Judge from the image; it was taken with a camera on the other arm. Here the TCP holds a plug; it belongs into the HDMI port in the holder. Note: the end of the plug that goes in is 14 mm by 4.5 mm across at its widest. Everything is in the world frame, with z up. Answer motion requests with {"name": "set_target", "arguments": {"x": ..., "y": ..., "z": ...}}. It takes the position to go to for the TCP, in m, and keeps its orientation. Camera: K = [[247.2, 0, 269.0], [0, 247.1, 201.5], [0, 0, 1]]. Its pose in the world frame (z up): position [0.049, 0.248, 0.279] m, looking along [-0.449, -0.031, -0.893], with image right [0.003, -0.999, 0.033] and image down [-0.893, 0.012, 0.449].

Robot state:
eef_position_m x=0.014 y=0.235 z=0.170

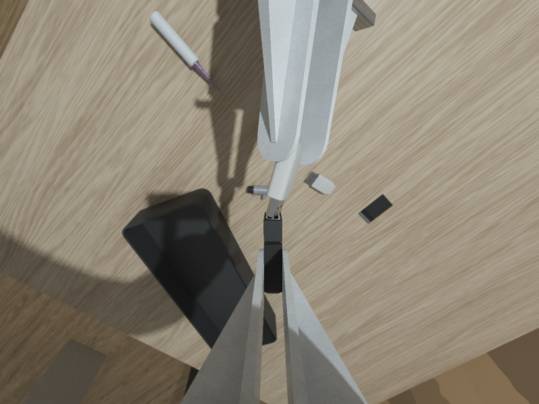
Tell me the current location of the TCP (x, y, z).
x=0.014 y=0.235 z=0.170

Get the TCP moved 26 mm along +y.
{"name": "set_target", "arguments": {"x": 0.014, "y": 0.261, "z": 0.170}}
